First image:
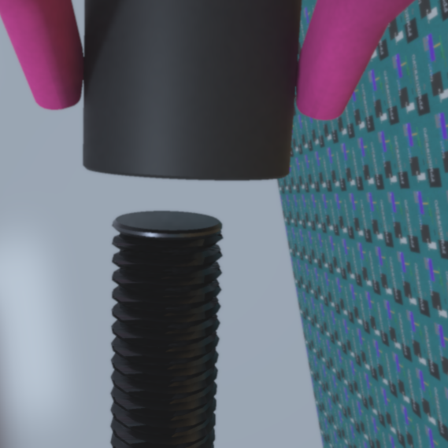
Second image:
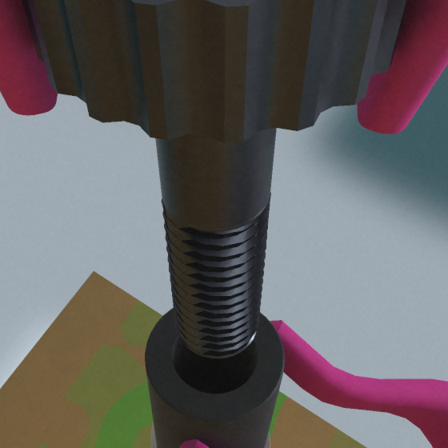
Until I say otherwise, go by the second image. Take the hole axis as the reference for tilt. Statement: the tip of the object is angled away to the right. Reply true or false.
true

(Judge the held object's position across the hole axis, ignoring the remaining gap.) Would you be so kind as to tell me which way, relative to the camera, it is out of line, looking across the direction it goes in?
Away from the camera

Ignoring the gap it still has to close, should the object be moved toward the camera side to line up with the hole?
Yes
